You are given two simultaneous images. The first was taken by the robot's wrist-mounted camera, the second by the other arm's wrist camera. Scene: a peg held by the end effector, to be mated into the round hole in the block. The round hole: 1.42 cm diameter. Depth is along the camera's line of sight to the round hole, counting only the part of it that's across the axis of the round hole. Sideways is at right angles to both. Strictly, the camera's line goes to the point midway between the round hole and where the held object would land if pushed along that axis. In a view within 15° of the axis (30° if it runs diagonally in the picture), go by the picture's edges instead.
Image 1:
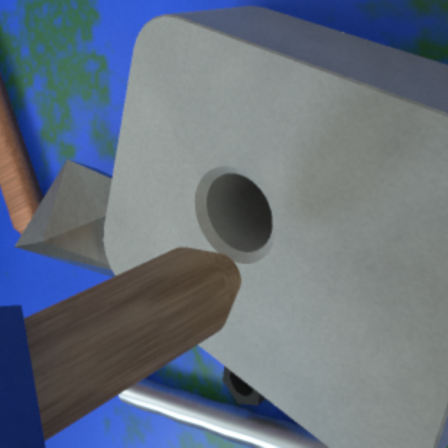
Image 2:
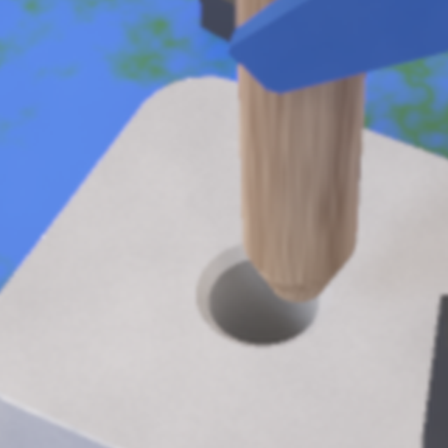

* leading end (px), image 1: [223, 274]
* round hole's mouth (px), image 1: [233, 214]
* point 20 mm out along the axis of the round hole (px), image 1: [160, 247]
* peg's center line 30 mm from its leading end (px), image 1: [90, 346]
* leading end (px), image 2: [298, 280]
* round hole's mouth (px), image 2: [264, 293]
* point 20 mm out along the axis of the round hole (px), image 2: [263, 187]
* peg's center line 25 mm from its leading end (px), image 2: [301, 135]
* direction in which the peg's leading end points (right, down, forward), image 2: [0.04, 0.56, 0.83]
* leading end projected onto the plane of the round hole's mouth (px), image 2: [298, 335]
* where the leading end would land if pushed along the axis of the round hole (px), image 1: [261, 253]
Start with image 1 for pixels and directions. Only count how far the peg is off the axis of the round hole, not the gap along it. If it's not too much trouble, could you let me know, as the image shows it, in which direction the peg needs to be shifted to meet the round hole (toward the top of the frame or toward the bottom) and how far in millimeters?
Toward the top of the frame, 7.8 mm
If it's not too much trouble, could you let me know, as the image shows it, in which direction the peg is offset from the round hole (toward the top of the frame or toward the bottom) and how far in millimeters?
Toward the bottom of the frame, 7.8 mm
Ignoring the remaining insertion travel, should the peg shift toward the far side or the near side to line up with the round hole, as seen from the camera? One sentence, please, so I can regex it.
It should shift toward the far side.
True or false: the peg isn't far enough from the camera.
True
